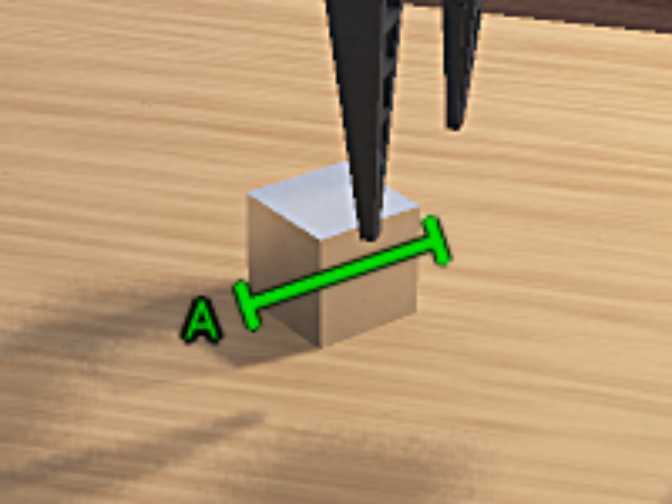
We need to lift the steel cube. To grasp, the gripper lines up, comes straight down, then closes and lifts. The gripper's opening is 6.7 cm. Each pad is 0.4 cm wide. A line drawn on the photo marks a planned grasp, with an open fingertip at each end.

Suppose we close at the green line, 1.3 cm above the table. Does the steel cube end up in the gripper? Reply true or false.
true
